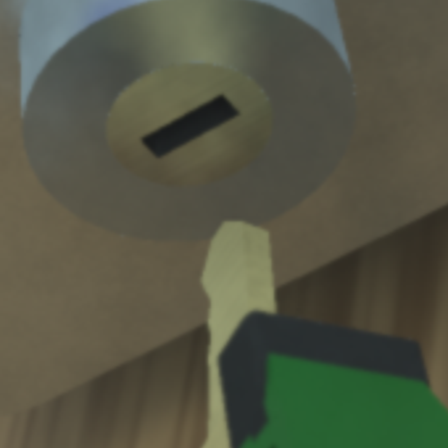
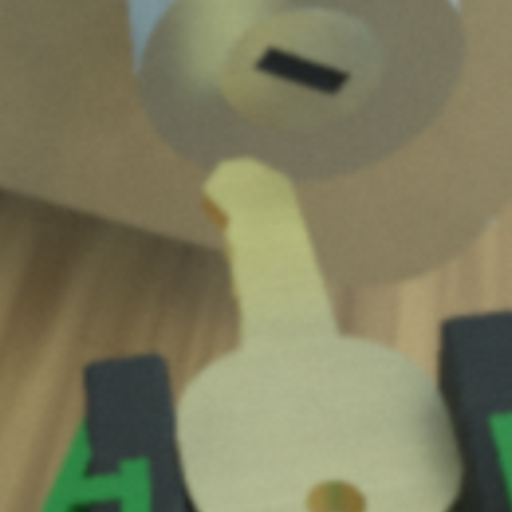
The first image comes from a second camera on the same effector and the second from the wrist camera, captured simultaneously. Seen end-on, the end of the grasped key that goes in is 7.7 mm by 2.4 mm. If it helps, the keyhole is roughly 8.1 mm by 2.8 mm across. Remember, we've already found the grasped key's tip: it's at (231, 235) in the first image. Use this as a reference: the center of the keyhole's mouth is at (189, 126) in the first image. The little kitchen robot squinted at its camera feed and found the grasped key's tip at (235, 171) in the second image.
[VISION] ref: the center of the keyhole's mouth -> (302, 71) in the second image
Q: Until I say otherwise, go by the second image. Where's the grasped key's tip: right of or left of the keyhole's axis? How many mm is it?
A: left, 7 mm
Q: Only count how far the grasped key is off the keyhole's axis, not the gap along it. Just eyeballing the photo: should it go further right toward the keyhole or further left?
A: It should go further right.
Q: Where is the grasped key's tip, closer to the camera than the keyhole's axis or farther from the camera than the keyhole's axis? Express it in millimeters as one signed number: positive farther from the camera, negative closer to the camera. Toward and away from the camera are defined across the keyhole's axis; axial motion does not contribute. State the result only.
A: 6
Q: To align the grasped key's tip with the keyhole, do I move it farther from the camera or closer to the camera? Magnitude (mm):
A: closer, 6 mm
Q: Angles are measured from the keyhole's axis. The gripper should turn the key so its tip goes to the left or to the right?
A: So the tip goes to the right.
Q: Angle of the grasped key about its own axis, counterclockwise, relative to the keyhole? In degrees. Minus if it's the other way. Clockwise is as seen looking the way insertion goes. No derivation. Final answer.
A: 29
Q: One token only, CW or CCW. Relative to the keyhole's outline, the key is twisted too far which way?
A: CCW
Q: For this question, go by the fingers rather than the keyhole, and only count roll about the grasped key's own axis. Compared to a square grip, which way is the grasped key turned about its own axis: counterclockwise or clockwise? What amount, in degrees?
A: clockwise, 4°
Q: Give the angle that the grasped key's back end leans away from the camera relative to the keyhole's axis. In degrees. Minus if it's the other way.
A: -6
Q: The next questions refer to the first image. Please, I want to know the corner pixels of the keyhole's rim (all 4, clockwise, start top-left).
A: (139, 138), (222, 93), (240, 113), (158, 158)
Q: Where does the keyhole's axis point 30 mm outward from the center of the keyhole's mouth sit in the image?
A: (228, 419)
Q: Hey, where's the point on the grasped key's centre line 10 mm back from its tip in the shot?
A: (236, 317)
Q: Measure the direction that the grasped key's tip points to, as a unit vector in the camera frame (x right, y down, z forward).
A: [0.01, -0.63, 0.78]
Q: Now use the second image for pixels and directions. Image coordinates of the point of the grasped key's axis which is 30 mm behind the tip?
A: (313, 443)
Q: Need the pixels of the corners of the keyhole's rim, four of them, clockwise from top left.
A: (269, 44), (352, 73), (334, 96), (251, 68)
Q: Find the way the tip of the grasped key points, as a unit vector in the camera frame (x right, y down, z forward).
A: [-0.16, -0.62, 0.77]
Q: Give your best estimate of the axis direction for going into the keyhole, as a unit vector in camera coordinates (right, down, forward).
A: [-0.10, -0.70, 0.70]
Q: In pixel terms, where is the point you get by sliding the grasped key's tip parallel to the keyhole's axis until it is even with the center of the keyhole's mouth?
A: (229, 132)
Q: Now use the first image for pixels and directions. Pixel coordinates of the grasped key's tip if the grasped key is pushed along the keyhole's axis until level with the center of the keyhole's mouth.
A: (225, 196)
